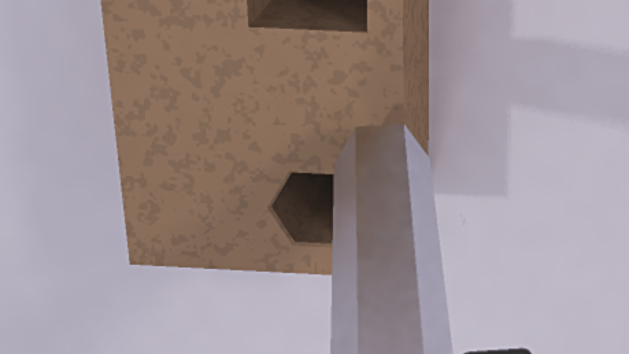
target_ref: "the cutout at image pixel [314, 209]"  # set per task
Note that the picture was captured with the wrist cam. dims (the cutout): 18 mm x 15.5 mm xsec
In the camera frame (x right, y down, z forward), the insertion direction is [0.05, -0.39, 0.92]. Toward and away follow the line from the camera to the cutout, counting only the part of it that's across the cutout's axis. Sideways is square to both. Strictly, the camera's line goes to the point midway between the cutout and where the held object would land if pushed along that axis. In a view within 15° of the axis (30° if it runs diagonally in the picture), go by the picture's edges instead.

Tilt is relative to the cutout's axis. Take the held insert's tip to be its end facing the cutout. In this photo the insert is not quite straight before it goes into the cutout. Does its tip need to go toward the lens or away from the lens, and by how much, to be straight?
Away from the lens, 2°
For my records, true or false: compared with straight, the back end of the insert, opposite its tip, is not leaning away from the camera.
False
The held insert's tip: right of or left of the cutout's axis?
Right
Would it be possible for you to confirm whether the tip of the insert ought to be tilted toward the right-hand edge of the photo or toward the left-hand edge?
It ought to be tilted toward the right-hand edge.
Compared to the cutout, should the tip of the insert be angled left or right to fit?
Right.
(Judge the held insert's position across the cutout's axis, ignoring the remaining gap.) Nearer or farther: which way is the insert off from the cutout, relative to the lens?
Nearer
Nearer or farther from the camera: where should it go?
farther
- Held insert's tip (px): (382, 161)
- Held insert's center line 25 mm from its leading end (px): (385, 236)
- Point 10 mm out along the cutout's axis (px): (304, 233)
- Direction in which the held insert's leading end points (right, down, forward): [-0.13, -0.48, 0.87]
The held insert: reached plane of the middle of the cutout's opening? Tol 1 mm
No
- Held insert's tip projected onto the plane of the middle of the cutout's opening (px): (390, 140)
